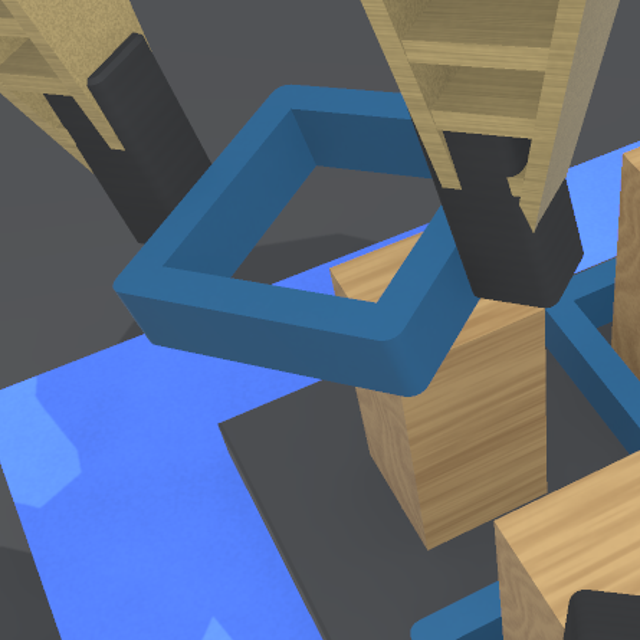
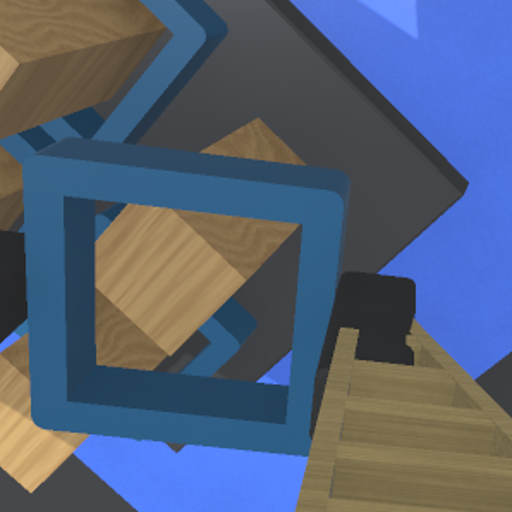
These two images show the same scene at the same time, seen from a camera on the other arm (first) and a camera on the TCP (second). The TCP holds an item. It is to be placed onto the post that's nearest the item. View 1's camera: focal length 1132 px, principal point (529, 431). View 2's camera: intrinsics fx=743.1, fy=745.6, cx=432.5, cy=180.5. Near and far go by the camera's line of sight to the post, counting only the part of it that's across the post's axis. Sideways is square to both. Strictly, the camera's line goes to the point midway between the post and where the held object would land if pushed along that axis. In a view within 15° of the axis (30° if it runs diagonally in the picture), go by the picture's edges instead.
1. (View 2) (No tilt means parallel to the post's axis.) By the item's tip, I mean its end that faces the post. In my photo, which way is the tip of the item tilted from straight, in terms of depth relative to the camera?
Away from the camera

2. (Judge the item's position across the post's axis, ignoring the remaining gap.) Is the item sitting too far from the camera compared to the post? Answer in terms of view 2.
No
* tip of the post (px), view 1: (435, 288)
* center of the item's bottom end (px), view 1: (355, 253)
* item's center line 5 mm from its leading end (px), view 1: (340, 221)
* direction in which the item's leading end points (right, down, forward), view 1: [0.21, 0.62, 0.76]
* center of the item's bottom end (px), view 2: (200, 285)
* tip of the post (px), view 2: (158, 273)
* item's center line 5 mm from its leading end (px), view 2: (189, 302)
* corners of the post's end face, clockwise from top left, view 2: (145, 183), (246, 280), (170, 356), (73, 266)
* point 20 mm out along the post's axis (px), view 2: (68, 346)
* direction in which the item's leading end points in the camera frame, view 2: [-0.01, -0.30, 0.95]
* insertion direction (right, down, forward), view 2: [0.19, -0.32, 0.93]
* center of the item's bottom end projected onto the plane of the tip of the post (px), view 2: (216, 270)
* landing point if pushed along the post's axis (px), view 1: (360, 281)

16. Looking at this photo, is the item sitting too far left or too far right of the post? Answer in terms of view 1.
It's sitting too far left.

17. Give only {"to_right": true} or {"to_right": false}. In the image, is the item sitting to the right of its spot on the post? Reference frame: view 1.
{"to_right": false}
